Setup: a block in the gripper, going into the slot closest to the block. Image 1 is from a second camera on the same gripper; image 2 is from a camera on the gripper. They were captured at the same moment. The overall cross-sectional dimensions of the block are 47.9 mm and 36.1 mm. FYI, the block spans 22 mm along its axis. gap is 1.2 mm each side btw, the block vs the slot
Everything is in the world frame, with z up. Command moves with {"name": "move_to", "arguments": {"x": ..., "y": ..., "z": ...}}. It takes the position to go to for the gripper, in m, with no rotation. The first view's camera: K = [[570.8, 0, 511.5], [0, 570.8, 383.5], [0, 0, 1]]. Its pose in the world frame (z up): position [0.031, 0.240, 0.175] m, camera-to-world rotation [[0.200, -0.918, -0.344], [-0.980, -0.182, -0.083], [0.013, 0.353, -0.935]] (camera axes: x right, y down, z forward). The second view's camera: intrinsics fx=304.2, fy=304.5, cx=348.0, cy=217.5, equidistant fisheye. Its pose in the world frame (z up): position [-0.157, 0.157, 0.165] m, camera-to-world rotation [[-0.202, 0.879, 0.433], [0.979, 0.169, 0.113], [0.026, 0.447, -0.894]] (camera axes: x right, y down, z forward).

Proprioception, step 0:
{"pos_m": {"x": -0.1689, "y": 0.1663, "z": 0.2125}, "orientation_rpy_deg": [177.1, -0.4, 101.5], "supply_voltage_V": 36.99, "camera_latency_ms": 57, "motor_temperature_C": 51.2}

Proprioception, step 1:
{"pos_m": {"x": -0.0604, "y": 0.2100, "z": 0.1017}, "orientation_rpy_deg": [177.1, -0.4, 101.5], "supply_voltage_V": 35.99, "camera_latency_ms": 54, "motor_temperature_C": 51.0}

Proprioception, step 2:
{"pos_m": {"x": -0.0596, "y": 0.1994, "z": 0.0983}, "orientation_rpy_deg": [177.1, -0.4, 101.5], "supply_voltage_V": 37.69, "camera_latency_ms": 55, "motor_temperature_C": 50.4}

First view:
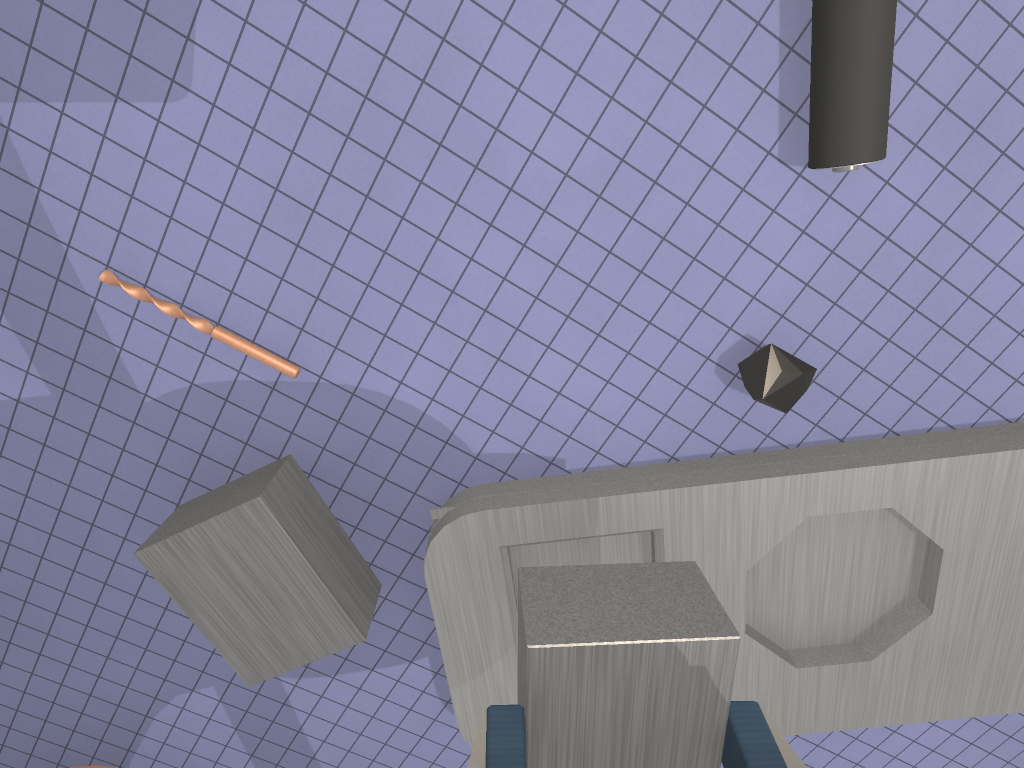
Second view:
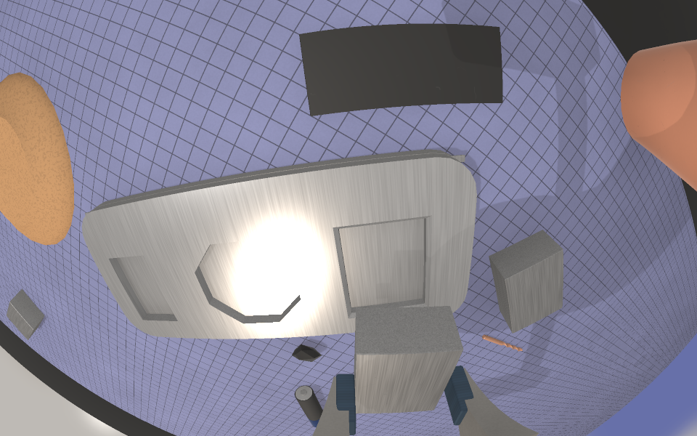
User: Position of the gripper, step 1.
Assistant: {"x": -0.0604, "y": 0.2100, "z": 0.1017}

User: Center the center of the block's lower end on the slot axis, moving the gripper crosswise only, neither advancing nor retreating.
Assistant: {"name": "move_to", "arguments": {"x": -0.0760, "y": 0.1938, "z": 0.0983}}

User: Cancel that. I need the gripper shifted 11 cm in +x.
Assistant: {"name": "move_to", "arguments": {"x": 0.0504, "y": 0.1994, "z": 0.0983}}
